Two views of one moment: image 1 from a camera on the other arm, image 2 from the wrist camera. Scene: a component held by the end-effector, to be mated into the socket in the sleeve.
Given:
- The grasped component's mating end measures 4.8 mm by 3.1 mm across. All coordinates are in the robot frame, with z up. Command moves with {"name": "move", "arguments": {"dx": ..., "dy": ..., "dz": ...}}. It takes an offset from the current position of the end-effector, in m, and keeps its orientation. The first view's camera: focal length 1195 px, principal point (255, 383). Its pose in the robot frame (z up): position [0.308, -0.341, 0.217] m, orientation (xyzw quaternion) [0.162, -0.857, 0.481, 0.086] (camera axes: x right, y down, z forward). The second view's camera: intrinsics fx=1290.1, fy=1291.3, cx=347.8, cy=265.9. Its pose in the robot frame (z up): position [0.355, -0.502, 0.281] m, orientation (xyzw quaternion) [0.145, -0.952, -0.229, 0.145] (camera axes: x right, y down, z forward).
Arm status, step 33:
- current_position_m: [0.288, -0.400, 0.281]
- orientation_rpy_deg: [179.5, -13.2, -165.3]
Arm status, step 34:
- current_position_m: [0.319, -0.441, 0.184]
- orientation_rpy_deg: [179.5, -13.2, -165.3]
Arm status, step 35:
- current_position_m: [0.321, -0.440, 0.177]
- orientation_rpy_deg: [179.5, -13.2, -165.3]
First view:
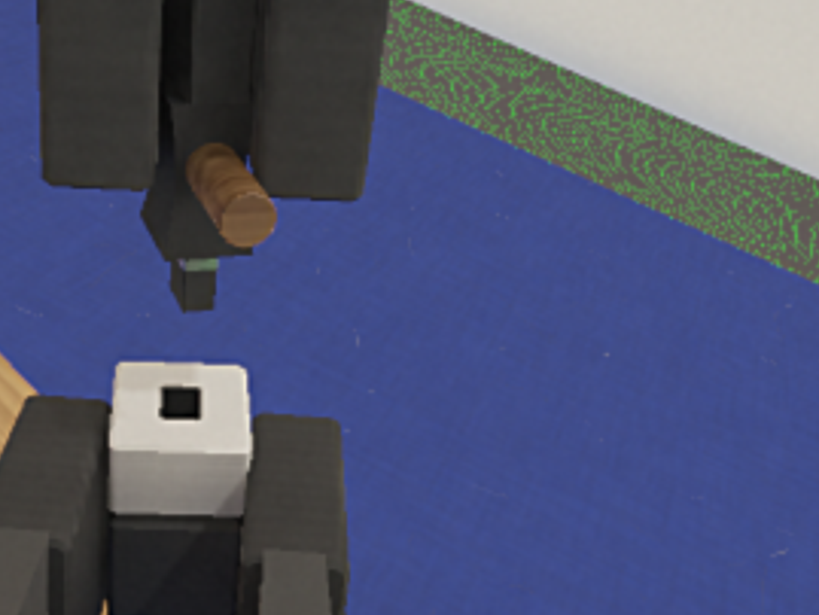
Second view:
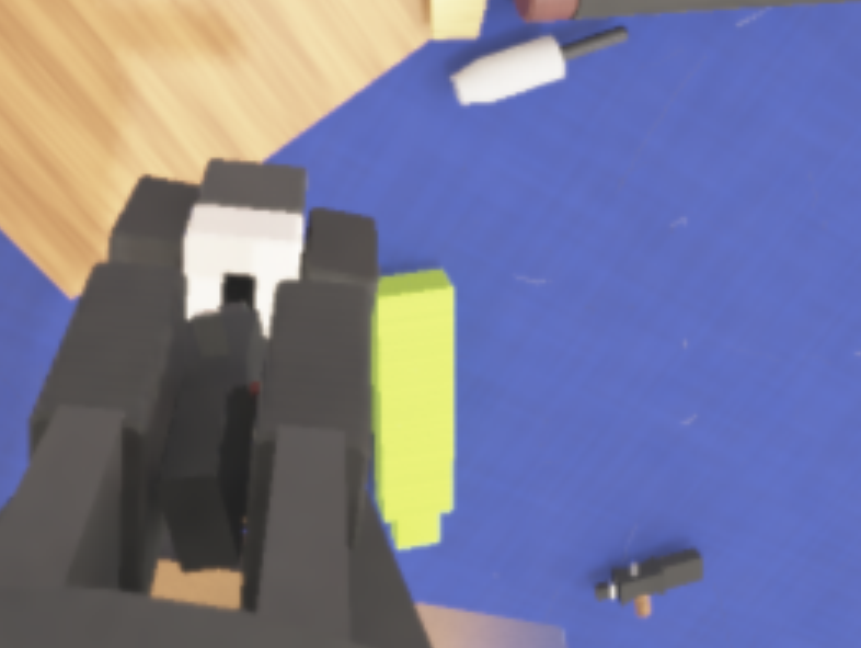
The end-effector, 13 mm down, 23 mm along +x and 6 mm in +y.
{"name": "move", "arguments": {"dx": 0.023, "dy": 0.006, "dz": -0.013}}

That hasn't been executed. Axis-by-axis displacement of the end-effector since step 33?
[0.033, -0.040, -0.104]
